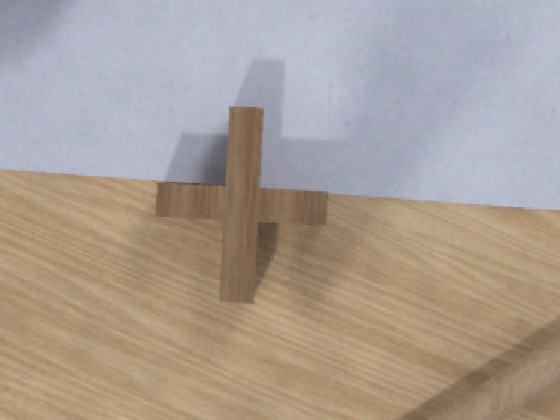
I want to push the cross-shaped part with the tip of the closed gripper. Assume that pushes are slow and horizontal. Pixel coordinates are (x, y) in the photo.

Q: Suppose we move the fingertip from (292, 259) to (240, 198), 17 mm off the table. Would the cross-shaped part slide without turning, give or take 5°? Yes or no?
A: Yes
